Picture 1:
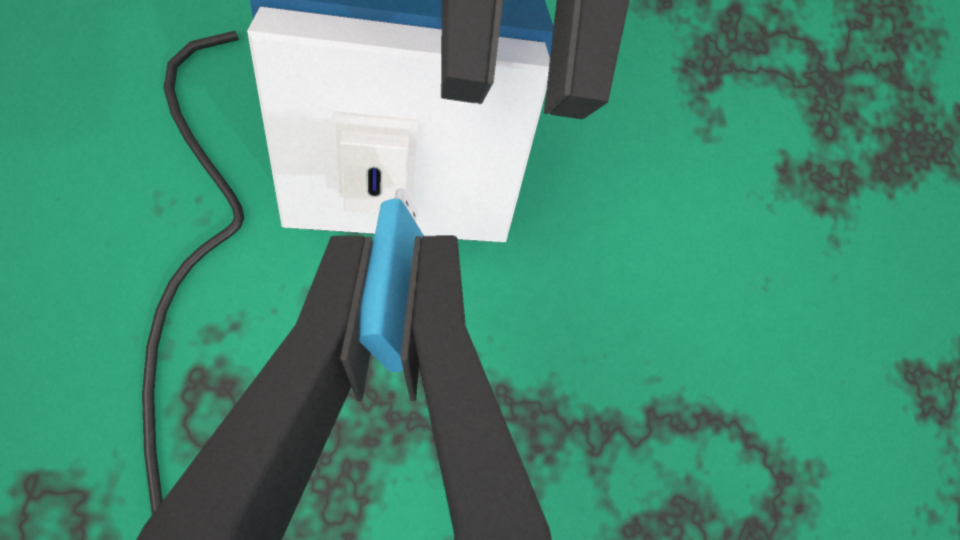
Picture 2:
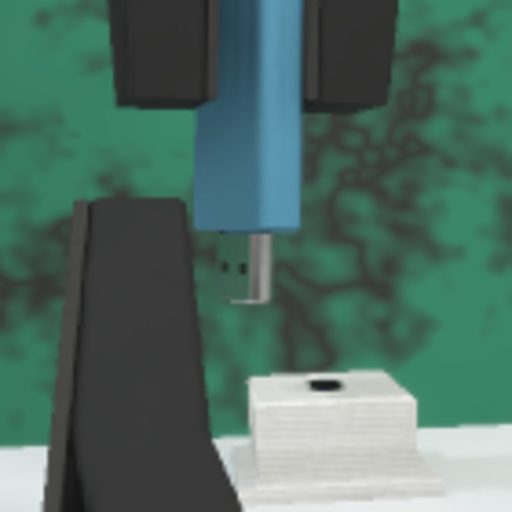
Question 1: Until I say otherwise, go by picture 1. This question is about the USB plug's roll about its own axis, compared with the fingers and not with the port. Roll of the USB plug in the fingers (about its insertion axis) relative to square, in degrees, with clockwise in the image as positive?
-20°
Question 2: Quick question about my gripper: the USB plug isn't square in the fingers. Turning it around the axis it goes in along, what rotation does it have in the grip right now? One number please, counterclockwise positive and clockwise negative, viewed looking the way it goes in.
20°
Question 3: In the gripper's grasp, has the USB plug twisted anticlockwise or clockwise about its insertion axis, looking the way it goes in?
Anticlockwise
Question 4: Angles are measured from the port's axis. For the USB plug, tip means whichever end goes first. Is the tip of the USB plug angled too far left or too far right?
Too far right
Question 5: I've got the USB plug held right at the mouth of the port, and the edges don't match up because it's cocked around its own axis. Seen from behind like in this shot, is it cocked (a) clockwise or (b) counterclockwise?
b
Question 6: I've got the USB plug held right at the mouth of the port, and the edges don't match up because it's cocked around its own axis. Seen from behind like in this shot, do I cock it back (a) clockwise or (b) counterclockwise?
a
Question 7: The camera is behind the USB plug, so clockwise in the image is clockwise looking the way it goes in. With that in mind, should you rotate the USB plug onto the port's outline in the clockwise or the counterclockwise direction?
Rotate it in the clockwise direction.
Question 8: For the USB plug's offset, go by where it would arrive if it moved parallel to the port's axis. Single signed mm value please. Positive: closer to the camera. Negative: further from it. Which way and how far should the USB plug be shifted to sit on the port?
-3
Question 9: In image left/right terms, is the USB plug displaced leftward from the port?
No
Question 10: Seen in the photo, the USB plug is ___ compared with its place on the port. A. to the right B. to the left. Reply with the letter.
A
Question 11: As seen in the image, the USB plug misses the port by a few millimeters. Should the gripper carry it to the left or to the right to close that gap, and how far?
To the left, 8 mm
